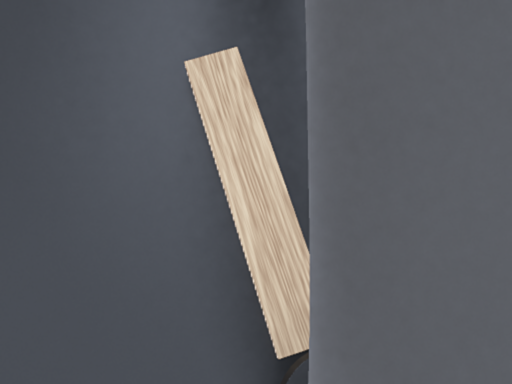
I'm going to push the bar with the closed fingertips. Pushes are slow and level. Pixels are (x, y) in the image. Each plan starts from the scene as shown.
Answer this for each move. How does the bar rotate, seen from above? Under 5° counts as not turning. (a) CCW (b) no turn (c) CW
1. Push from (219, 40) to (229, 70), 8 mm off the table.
b
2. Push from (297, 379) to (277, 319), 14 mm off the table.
b
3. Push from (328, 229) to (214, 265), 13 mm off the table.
c
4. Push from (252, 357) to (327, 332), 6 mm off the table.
a
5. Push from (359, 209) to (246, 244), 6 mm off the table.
c
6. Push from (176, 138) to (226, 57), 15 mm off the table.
c
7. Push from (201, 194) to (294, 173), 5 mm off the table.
c
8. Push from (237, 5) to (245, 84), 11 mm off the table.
b
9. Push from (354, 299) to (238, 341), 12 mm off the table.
c
